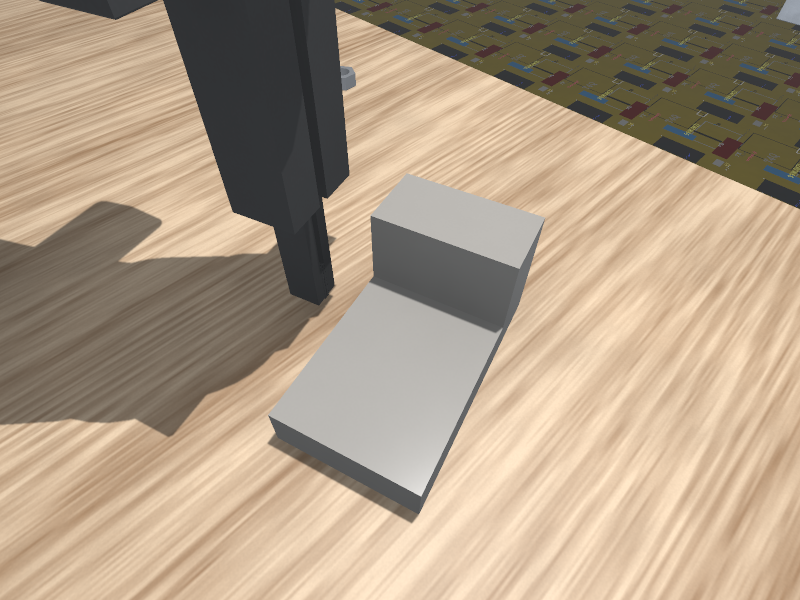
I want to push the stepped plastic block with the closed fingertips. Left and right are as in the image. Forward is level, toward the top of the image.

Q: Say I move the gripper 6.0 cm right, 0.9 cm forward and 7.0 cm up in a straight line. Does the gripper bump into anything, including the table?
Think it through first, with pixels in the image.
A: Path of the gripper's tip: (313, 291) to (473, 129)
Height above the table: 0.5 cm to 7.5 cm
After 3.3 cm, a finger hits the stepped plastic block at (371, 215).
Answer: Yes.
